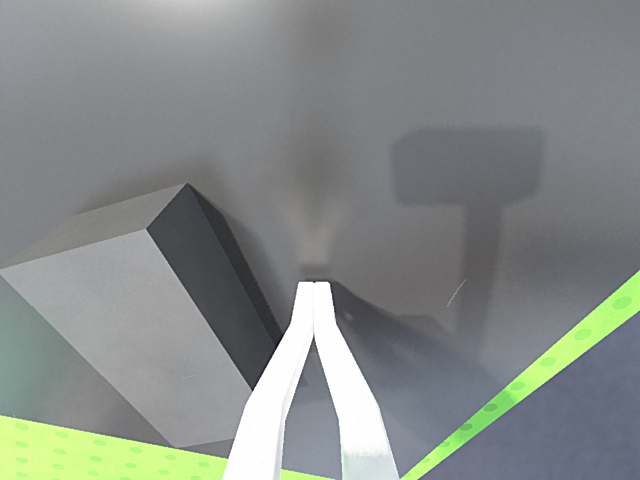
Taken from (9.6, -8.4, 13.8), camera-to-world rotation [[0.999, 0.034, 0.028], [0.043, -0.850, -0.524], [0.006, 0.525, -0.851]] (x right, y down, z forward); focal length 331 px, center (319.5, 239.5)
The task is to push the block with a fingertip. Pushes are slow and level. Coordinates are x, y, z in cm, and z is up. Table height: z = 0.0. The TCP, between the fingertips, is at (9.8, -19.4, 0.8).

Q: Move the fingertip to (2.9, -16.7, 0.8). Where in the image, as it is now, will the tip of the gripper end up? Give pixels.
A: (166, 239)

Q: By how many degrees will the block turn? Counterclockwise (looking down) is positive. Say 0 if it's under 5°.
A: 23
